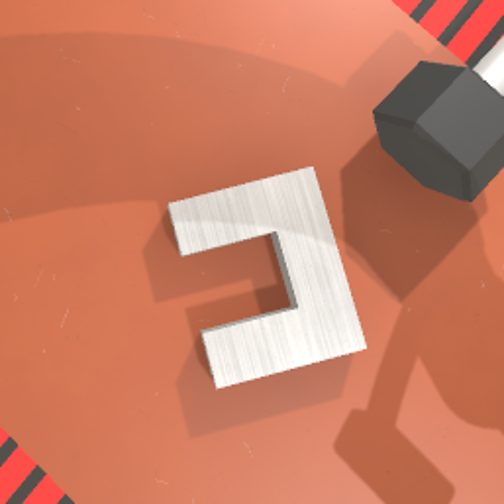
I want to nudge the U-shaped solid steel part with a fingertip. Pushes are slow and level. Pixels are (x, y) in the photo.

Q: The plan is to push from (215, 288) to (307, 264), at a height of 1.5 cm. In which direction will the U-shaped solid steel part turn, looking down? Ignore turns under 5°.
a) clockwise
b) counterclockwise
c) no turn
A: c
